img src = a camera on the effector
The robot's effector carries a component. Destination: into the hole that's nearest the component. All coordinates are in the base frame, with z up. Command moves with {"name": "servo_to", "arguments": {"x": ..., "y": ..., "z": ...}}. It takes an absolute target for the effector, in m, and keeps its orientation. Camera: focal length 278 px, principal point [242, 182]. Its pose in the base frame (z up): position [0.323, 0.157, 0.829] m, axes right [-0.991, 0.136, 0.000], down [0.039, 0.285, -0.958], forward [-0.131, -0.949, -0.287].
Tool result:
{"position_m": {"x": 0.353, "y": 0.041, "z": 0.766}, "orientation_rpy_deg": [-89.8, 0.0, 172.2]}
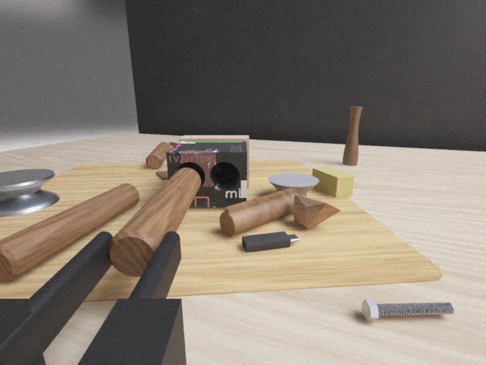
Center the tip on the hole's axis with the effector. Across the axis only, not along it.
{"name": "servo_to", "arguments": {"x": 0.353, "y": 0.041, "z": 0.766}}
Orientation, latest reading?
[-89.8, 0.0, 172.2]
